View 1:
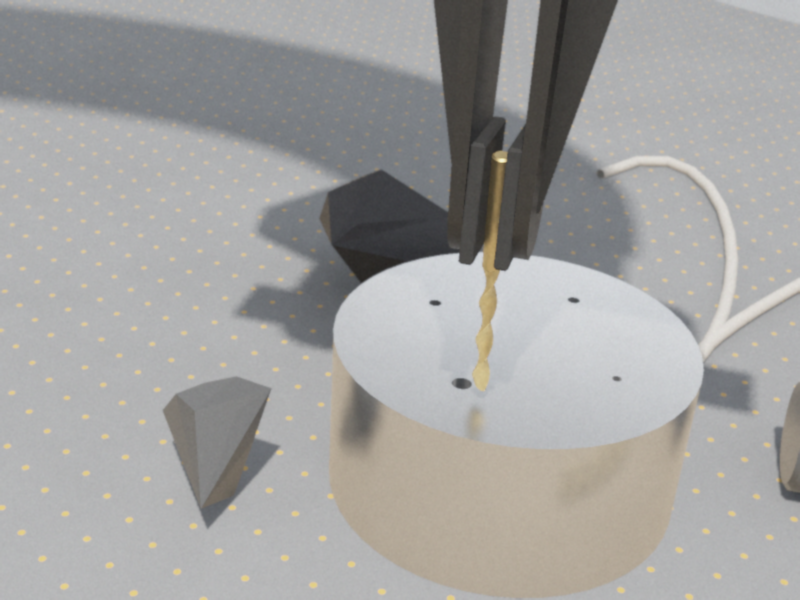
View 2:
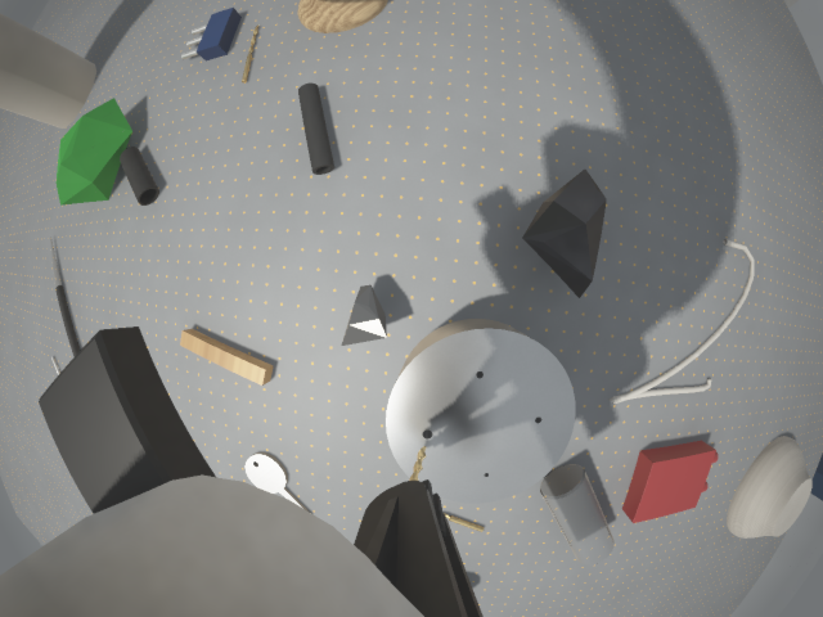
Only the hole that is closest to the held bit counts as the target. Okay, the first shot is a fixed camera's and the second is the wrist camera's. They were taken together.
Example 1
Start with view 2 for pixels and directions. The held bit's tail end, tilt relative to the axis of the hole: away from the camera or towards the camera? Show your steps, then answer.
Leading end at (423, 449)
20 mm back along its center line: (414, 478)
If it were straight, that would be at (421, 475)
The difference has a component of 3.4 px away from the camera
At about 2.38 px/mm, that's 3.4 / 2.38 = 1.4 mm
Its tail end leans asin(1.4 / 20) = 4° that way, so its leading end points towards the camera
So: Away

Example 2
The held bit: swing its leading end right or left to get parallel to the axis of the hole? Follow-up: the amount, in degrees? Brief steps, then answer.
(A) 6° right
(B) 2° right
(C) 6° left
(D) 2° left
Leading end at (423, 449)
20 mm back along its center line: (414, 478)
If it were straight, that would be at (421, 475)
The difference has a component of 5.8 px left
At about 2.95 px/mm, that's 5.8 / 2.95 = 2.0 mm
Its tail end leans asin(2.0 / 20) = 6° that way, so its leading end points right
So: C

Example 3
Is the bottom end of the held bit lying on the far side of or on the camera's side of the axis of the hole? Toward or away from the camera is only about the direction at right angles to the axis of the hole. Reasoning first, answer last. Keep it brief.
View 2: leading end at (423, 449), hole at (427, 434)
View 1: leading end at (479, 385), hole at (461, 383)
Let g be the gap along the axis, d the offset away from view 2's camera, and s the offset to the right in view 2
s ≈ -0.9 mm
In view 2 it looks 6.1 mm out along the axis: 0.43 g + 0.9 d + 0.01 s = 6.1
In view 1 it looks -0.1 mm out along the axis: 0.83 g - 0.37 d + 0.41 s = -0.1
Solving: g = 2.8 mm, d = 5.5 mm
So: Far side
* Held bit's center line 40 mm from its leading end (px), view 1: (497, 206)
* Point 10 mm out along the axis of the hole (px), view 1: (466, 340)
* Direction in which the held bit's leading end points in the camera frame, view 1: [-0.03, 0.81, 0.59]
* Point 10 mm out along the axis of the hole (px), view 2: (426, 445)
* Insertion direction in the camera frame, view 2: [0.08, -0.07, 0.99]
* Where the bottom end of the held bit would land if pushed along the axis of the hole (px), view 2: (424, 446)
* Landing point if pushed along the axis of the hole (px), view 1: (478, 397)

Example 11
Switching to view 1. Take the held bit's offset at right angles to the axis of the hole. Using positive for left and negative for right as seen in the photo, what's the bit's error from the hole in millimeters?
-3.5 mm

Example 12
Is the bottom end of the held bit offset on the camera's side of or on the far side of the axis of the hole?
Camera's side
